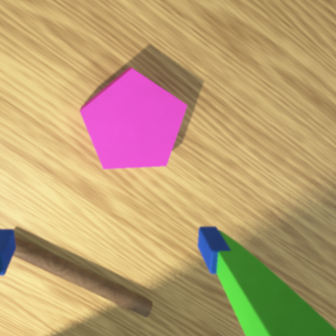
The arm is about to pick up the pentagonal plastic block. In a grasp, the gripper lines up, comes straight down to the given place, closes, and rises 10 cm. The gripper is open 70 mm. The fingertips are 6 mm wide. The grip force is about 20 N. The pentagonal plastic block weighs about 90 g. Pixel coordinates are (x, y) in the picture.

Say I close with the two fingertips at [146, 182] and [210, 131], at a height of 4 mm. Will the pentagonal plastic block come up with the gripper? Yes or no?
No
